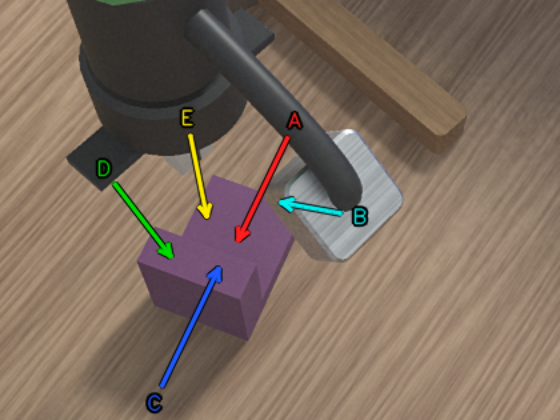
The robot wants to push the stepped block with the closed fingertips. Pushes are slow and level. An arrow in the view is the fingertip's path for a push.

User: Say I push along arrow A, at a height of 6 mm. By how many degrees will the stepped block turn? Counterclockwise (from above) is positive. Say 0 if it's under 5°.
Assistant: 0

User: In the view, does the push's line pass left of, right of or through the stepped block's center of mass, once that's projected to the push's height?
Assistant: Through it

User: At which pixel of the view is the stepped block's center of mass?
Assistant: [216, 267]

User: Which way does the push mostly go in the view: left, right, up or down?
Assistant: down

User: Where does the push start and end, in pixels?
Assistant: From [287, 137] to [238, 239]
